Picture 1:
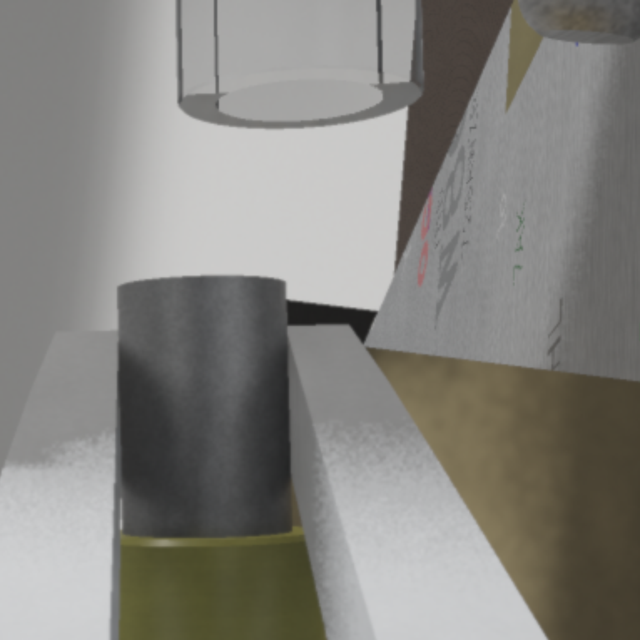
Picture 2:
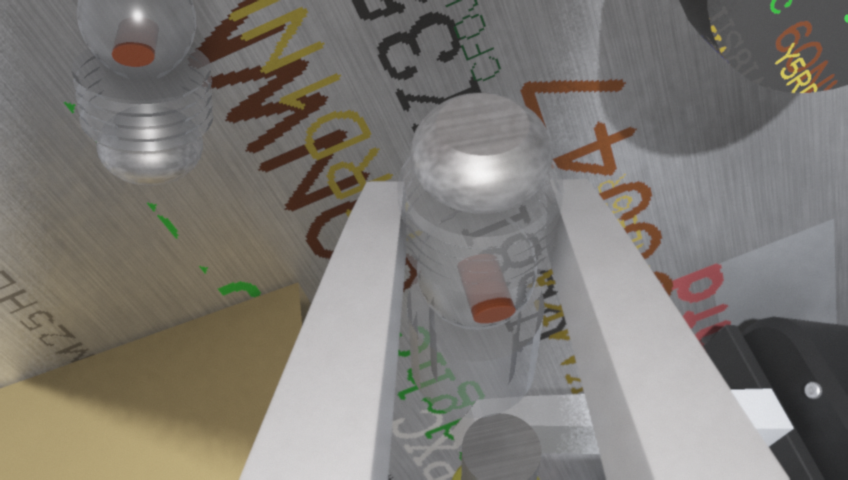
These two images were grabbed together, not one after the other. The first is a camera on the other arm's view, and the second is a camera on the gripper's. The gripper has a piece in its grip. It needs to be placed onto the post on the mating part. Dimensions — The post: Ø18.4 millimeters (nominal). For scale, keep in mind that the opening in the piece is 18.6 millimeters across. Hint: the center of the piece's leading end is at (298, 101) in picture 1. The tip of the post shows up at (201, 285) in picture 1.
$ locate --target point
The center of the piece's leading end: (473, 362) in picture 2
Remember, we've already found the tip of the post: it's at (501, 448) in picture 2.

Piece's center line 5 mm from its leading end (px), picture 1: (297, 57)
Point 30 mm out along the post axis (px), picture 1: (194, 12)
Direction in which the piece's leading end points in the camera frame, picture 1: [0.02, 1.00, -0.03]
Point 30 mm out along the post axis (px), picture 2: (508, 382)
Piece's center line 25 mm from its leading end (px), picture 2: (475, 295)
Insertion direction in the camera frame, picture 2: [0.03, 0.65, 0.76]
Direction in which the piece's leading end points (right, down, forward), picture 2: [0.03, 0.65, 0.76]
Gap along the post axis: 20.9 mm
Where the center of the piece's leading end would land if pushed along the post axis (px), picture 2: (471, 408)
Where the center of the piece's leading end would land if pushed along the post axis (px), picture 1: (303, 287)
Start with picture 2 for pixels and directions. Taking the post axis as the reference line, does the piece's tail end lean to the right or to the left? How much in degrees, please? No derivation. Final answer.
0°
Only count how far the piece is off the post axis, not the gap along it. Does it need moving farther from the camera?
No.
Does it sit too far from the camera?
Yes.
